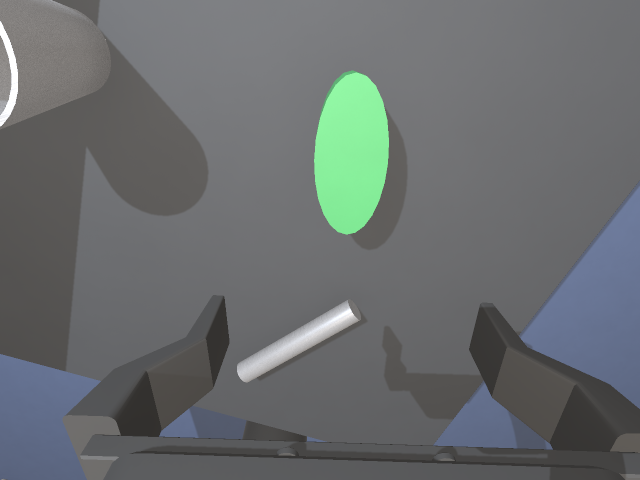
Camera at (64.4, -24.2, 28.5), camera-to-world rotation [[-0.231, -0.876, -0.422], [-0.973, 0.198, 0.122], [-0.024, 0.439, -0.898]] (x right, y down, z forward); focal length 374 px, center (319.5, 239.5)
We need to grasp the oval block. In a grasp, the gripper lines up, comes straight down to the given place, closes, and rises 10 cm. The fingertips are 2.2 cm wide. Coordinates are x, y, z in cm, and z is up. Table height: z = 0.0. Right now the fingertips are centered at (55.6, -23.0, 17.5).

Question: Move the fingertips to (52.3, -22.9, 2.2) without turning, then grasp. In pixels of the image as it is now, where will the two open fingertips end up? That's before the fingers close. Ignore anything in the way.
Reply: (288, 229) and (406, 232)

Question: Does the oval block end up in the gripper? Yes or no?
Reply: No
